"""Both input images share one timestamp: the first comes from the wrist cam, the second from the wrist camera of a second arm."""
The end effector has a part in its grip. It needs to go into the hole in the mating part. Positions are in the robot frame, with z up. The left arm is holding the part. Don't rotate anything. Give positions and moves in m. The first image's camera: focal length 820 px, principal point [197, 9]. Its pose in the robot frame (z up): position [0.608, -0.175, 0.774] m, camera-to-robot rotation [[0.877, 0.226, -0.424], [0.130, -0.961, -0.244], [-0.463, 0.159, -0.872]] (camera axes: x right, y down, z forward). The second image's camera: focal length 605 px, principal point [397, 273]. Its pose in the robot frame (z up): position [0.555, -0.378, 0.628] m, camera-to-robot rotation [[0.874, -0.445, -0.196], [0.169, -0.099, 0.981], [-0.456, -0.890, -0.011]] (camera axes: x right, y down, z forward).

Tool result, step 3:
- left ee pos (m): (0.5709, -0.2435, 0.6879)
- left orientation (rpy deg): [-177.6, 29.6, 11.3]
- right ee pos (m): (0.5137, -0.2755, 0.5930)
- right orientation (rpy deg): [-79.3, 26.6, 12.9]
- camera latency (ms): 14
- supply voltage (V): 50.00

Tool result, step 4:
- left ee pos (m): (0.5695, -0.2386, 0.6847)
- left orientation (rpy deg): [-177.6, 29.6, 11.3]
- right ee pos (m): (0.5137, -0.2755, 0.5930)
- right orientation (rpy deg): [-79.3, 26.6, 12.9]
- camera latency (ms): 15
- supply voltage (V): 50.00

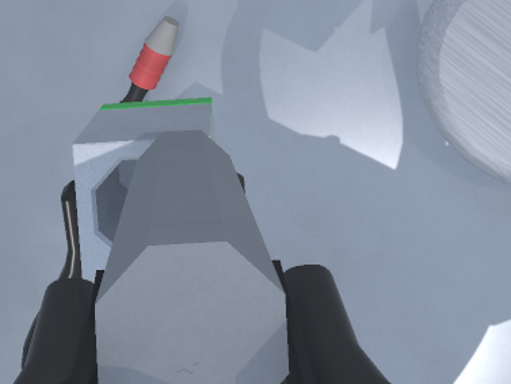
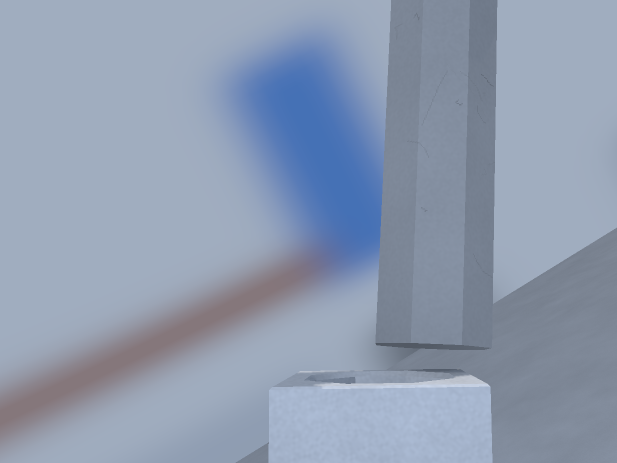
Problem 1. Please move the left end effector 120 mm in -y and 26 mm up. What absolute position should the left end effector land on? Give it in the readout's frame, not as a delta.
(0.5695, -0.3586, 0.7107)

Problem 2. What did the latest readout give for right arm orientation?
[-79.3, 26.6, 12.9]
